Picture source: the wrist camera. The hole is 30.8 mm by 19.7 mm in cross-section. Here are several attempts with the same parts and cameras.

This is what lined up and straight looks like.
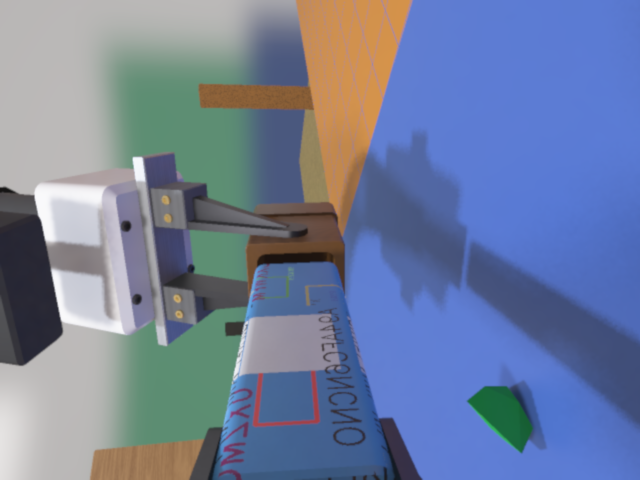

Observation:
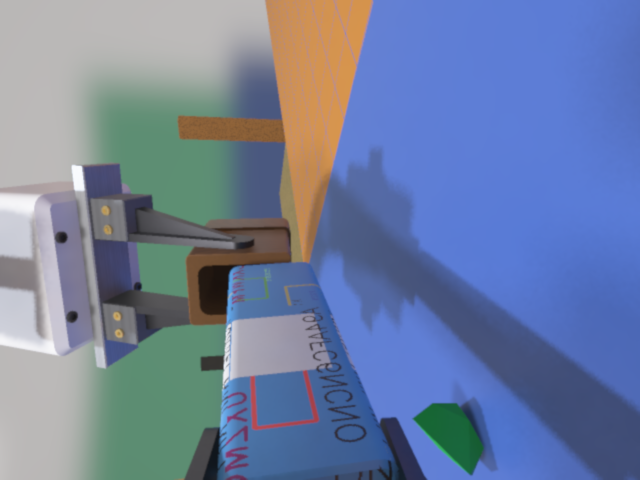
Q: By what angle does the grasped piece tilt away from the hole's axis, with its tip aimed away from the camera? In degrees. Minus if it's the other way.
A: -4

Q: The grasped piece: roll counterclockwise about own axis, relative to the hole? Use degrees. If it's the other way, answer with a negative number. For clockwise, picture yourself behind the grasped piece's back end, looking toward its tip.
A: 1

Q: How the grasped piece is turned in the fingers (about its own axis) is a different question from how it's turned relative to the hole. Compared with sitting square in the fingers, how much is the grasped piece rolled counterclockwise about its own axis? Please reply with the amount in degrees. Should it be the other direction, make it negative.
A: 0

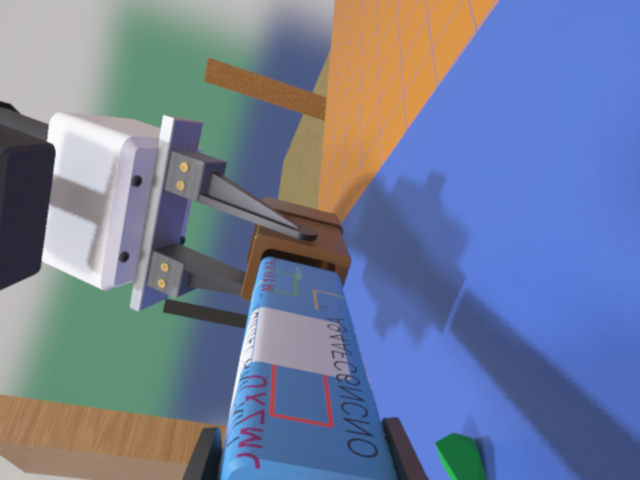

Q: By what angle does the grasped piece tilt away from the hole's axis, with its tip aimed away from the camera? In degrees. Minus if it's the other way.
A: 0

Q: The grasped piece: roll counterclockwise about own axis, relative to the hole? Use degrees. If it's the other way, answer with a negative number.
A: 0

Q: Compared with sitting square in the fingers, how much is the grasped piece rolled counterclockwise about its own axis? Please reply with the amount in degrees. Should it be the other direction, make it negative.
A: -17

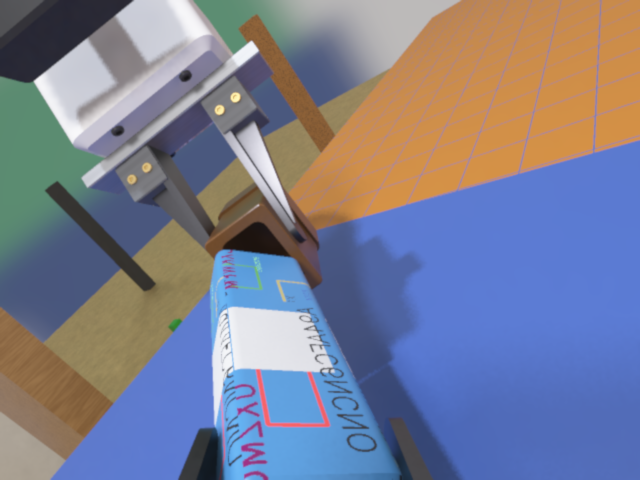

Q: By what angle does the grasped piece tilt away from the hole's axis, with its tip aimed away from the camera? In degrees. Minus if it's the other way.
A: -1

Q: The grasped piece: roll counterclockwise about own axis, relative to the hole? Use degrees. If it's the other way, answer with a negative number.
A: 41

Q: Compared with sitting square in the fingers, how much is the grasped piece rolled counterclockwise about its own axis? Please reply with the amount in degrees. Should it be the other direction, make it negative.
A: -14

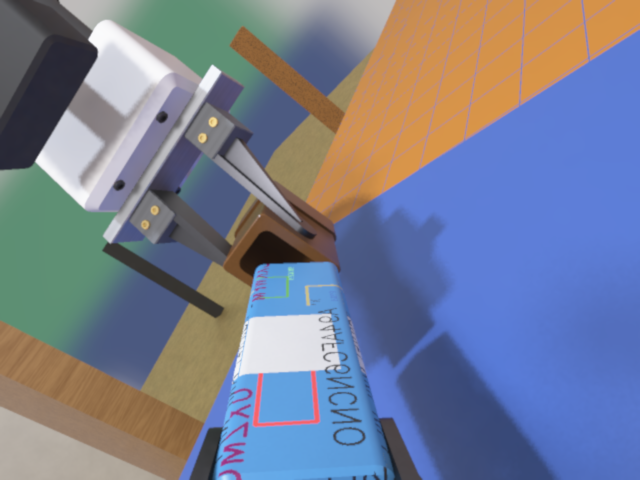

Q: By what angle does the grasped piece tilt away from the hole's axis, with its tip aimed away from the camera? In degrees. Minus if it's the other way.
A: 0

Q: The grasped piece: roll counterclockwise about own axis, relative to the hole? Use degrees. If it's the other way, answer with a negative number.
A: 38

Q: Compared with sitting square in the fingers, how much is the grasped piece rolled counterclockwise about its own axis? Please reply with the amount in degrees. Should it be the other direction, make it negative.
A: 0

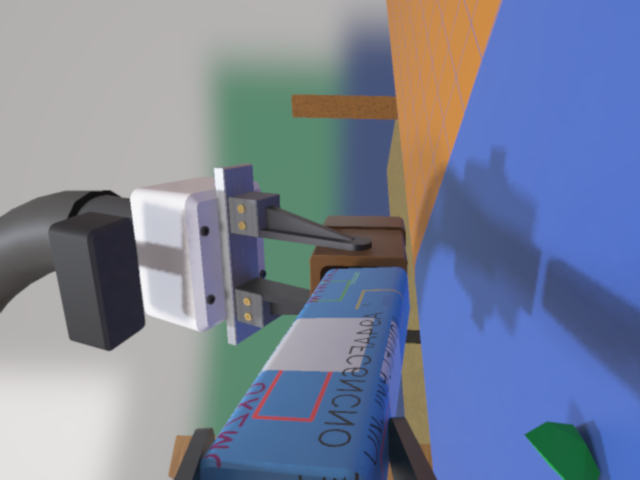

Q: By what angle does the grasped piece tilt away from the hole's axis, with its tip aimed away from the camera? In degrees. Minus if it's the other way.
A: -1

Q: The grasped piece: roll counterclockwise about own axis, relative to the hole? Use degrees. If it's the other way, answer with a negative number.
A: 6

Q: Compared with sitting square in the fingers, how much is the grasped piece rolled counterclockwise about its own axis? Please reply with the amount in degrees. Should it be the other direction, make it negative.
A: 6

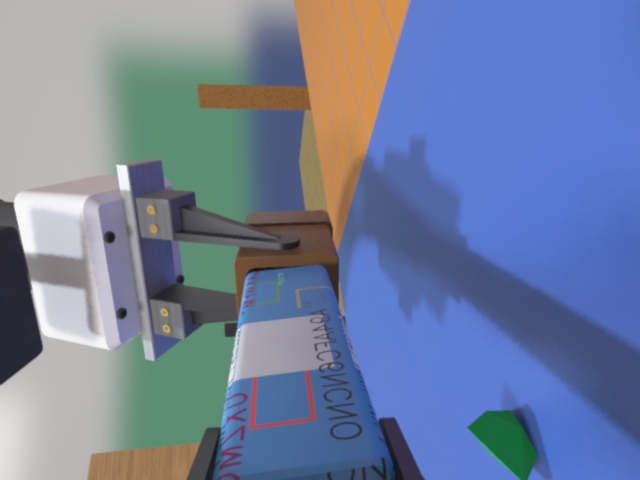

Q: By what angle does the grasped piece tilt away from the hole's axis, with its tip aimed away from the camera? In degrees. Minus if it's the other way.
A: 1

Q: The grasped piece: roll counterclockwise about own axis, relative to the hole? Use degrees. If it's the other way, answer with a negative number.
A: 4

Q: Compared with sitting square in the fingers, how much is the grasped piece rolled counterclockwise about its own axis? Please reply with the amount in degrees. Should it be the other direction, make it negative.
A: 4
